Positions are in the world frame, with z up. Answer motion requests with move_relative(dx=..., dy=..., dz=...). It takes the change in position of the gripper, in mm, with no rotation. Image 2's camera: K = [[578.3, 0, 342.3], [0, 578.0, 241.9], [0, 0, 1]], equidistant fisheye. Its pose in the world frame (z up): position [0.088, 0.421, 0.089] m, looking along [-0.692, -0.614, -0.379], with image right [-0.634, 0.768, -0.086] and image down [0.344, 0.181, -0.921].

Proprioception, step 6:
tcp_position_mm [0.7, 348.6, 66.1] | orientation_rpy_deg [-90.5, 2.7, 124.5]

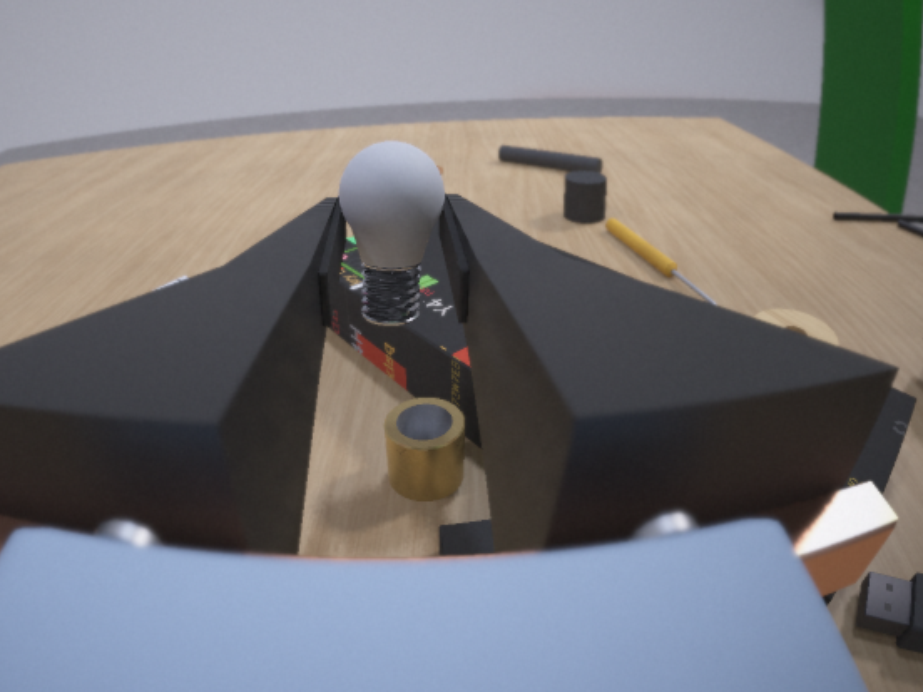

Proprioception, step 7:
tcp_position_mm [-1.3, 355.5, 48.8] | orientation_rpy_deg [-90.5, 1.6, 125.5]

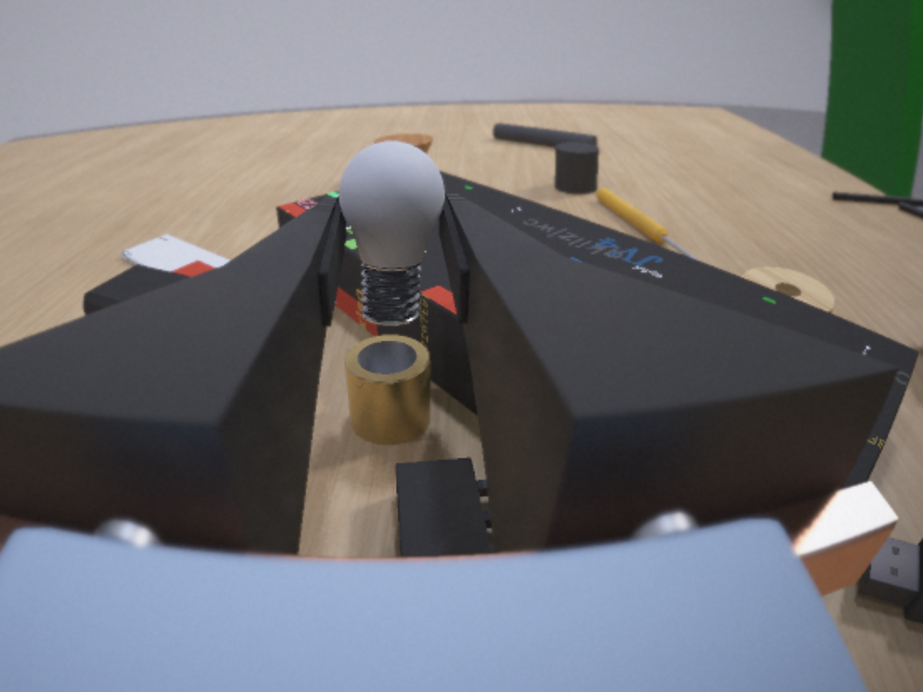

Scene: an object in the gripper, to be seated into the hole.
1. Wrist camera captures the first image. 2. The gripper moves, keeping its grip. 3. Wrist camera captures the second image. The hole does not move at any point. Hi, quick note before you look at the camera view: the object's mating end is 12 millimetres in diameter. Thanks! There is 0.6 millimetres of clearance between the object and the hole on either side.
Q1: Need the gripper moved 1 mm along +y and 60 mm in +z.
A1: move_relative(dx=0.0, dy=1.0, dz=60.0)

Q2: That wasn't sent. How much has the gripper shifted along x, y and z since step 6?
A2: [-2.0, 6.9, -17.3]
